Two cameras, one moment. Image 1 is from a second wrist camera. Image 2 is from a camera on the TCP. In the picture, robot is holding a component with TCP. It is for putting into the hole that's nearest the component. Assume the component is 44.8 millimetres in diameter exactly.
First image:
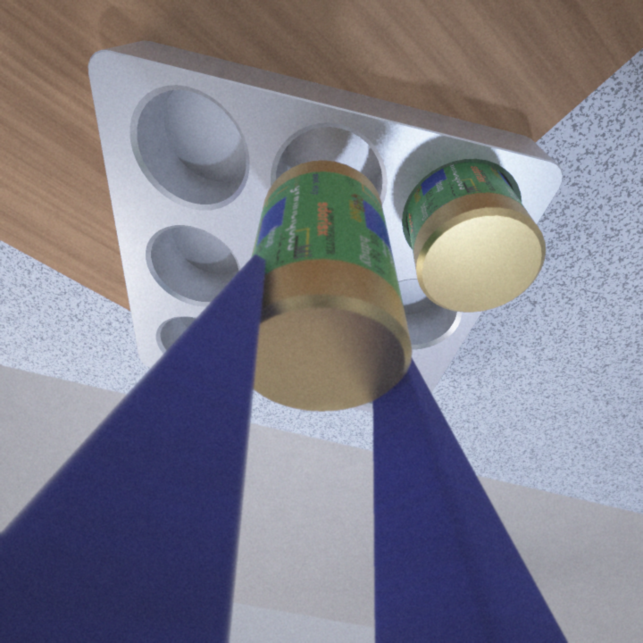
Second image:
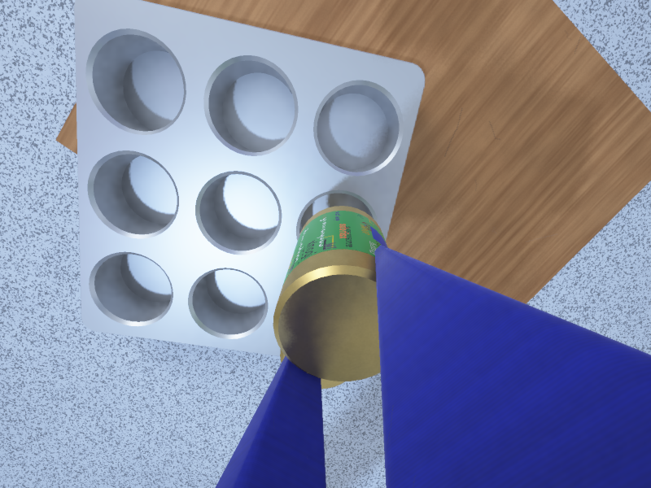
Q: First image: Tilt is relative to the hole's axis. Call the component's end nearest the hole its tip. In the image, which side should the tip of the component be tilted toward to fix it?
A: Right

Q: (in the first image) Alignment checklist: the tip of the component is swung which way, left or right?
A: left

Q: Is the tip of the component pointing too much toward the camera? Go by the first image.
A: Yes

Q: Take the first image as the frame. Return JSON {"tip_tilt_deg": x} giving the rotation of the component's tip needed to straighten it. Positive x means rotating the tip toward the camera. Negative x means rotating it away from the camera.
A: {"tip_tilt_deg": -3}

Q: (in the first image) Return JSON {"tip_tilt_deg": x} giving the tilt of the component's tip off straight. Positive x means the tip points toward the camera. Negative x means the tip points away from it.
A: {"tip_tilt_deg": 3}
